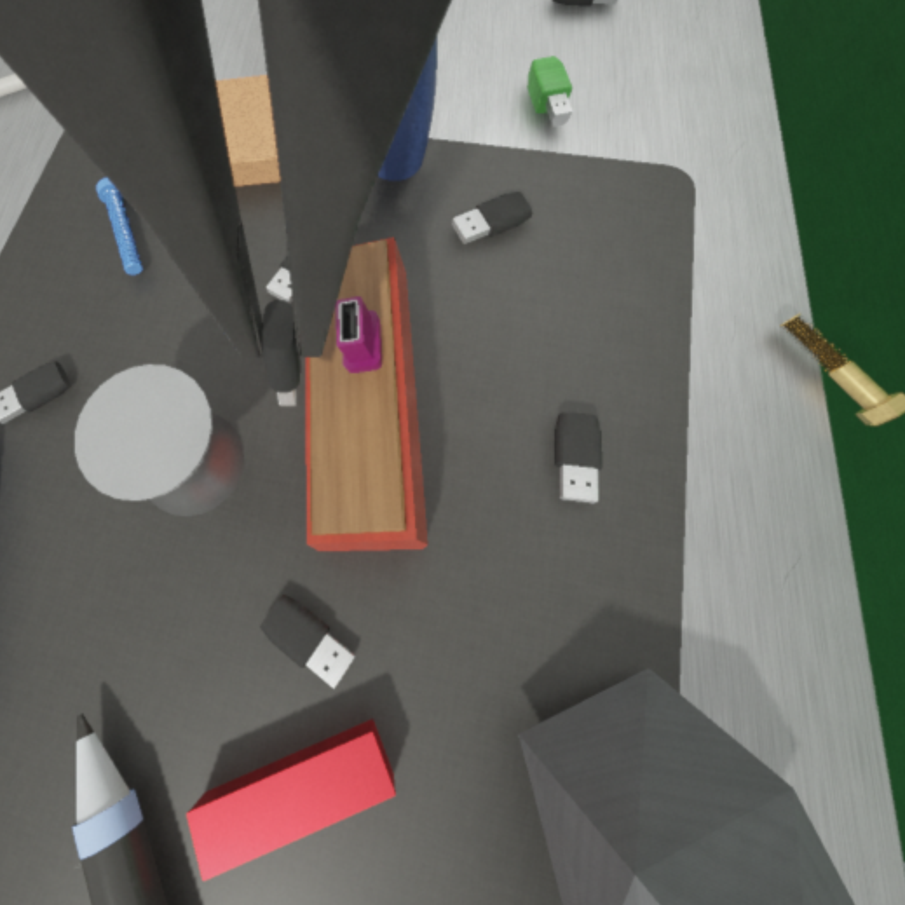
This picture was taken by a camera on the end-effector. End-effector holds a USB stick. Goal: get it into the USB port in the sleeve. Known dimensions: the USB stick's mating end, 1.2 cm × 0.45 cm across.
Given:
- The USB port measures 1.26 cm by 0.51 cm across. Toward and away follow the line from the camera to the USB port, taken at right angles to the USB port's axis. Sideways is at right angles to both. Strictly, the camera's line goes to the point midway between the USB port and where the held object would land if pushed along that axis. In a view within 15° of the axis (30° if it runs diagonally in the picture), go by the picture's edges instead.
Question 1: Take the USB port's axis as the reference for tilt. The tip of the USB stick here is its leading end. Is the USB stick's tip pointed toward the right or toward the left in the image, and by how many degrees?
Toward the left, 18°
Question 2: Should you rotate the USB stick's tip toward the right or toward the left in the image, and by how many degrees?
Toward the right, 18°
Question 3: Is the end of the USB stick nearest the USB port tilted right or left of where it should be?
left
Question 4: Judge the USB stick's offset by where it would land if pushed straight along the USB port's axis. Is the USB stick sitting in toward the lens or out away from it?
in
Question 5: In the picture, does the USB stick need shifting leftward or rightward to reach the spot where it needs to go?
It needs shifting rightward.
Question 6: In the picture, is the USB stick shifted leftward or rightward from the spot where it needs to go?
It's shifted leftward.
